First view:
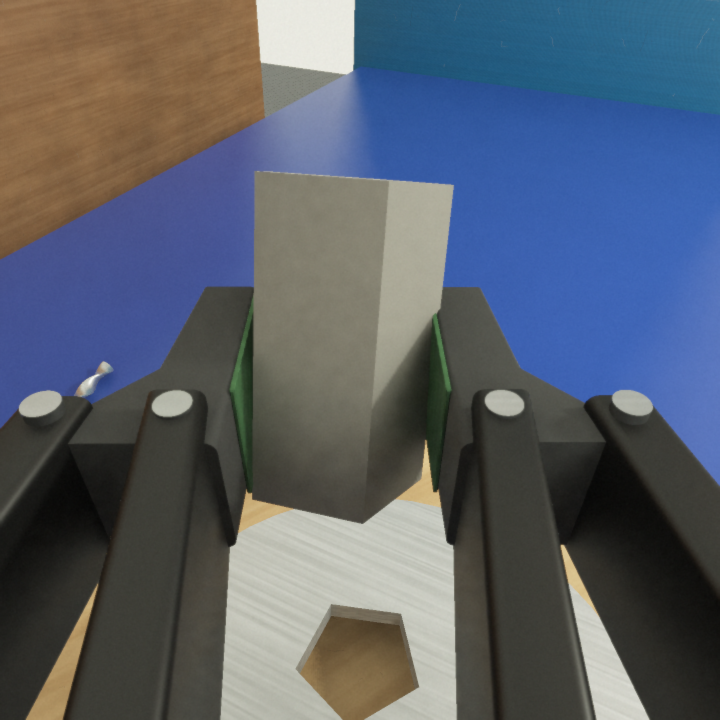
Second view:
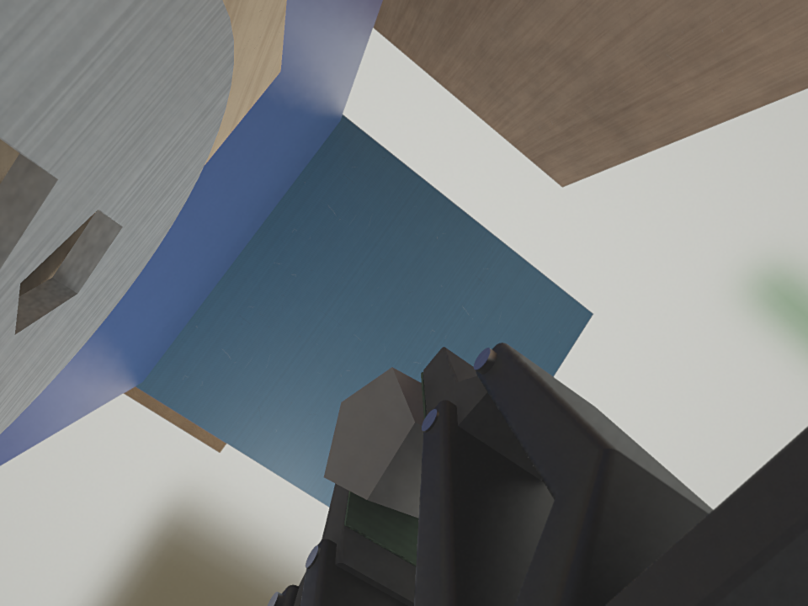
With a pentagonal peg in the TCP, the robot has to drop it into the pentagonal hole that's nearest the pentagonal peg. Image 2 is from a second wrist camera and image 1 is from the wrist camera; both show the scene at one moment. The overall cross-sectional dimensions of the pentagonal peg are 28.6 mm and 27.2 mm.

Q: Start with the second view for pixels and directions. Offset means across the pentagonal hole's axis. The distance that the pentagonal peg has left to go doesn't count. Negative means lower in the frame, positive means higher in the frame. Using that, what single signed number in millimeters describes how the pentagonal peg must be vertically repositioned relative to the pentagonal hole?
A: -5 mm

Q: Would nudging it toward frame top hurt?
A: Yes

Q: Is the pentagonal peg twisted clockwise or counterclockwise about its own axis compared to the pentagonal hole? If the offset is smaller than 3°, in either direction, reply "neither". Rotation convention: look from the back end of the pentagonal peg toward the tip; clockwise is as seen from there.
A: Counterclockwise

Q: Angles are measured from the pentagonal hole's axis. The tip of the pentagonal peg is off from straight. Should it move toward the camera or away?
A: away

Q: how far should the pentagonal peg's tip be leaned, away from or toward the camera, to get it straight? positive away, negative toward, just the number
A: +20°

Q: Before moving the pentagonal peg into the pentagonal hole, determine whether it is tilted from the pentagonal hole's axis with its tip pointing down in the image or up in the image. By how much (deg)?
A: 8° down

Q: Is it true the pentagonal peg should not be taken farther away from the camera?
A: No

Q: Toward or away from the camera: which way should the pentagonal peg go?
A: Away from the camera
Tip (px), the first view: (332, 475)
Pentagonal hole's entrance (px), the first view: (359, 657)
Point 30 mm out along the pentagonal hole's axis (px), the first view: (363, 591)
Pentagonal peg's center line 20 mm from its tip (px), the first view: (339, 361)
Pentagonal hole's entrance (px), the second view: (69, 269)
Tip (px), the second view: (366, 431)
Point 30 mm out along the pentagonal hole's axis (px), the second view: (203, 356)
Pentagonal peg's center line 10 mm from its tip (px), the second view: (399, 446)
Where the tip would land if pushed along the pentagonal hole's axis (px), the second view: (84, 244)
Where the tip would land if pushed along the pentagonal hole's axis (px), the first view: (333, 657)
